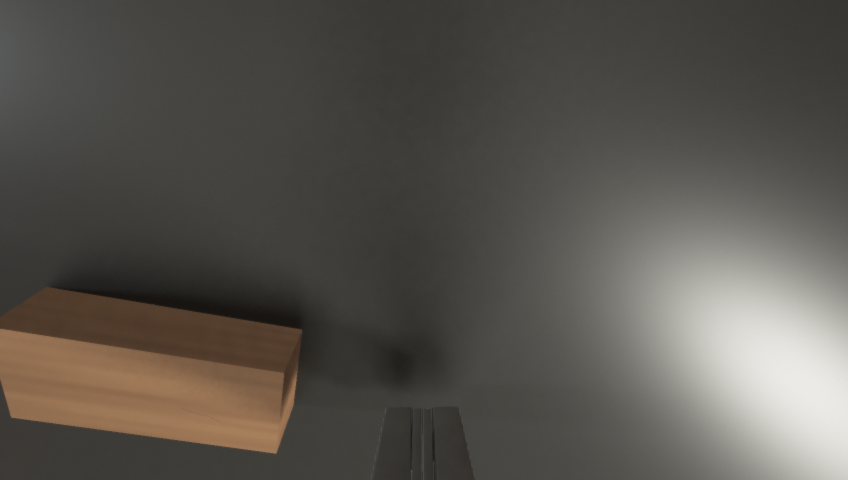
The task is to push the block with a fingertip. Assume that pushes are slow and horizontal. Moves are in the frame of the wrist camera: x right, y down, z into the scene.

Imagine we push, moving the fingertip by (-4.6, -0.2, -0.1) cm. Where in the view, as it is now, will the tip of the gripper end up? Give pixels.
(240, 420)

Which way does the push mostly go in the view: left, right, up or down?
left

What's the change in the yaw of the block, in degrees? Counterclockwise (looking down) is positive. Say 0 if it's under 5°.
-11
